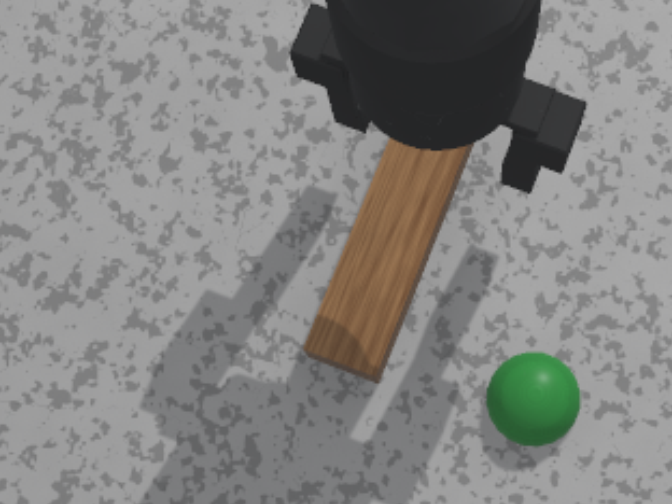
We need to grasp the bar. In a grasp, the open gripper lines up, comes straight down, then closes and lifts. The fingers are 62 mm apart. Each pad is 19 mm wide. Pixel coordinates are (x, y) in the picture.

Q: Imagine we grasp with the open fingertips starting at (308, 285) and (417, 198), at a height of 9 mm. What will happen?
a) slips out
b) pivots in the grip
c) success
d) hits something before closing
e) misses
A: d
